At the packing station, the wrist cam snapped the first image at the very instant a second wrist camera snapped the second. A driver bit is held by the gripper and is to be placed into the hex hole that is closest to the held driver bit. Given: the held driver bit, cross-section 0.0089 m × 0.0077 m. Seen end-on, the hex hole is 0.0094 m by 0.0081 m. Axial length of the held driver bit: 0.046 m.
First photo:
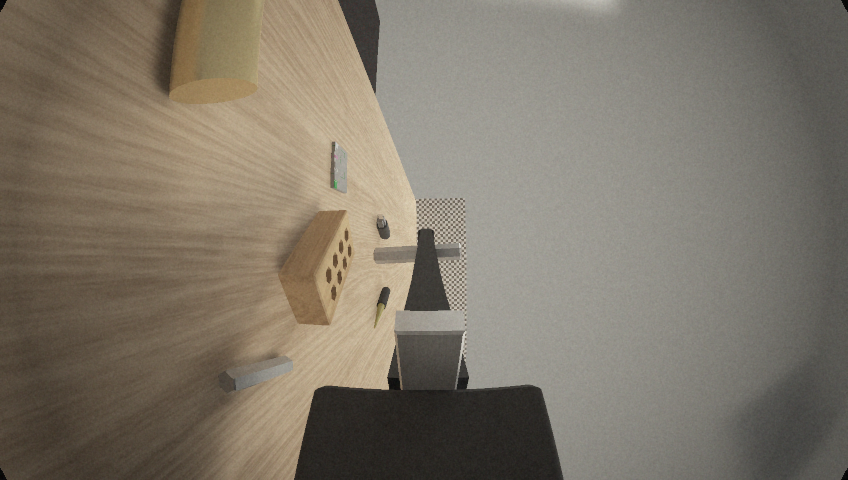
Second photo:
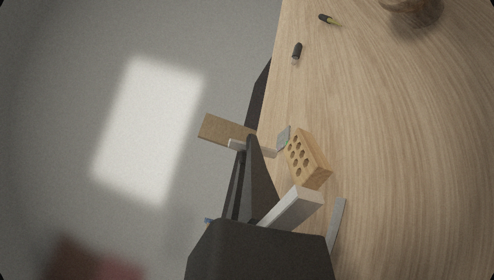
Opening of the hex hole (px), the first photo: (335, 260)
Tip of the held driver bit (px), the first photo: (375, 256)
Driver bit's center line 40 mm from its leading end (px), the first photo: (449, 252)
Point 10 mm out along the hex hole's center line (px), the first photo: (352, 260)
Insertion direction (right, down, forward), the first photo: [-1.00, 0.02, 0.03]
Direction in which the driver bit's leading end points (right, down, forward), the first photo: [-0.99, 0.06, 0.11]
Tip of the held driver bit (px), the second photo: (275, 154)
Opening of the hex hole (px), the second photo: (295, 163)
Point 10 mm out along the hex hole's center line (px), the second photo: (286, 160)
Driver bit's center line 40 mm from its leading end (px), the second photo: (234, 144)
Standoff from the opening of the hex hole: 21.8 mm
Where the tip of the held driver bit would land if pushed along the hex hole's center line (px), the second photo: (294, 160)
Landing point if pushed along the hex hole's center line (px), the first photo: (336, 256)

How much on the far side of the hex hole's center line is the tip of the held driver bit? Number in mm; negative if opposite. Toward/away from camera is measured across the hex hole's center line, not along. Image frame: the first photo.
2.7

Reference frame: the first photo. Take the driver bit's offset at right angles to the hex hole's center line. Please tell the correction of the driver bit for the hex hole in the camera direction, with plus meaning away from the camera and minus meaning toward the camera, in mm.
-2.7 mm

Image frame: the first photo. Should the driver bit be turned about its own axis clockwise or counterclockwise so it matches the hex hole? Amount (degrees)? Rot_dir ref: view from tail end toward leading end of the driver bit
Unclear from this view: somewhere between 15° clockwise and 12° counterclockwise. A closer look or another angle would help.

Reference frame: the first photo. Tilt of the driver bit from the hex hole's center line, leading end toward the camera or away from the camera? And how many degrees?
Away, 5°

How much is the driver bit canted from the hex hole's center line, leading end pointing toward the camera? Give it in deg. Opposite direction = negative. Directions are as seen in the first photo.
-5

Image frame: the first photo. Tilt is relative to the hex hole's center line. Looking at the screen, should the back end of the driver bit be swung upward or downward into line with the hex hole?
downward

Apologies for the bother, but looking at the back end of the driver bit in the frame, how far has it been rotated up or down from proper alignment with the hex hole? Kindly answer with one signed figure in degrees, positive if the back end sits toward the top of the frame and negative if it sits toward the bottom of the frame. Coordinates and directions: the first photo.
+2°

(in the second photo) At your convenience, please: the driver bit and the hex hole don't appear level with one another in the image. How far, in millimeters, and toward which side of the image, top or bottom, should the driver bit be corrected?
Toward the bottom, 1.7 mm

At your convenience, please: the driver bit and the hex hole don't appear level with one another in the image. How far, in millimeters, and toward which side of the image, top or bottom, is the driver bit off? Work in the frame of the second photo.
Toward the top, 1.7 mm
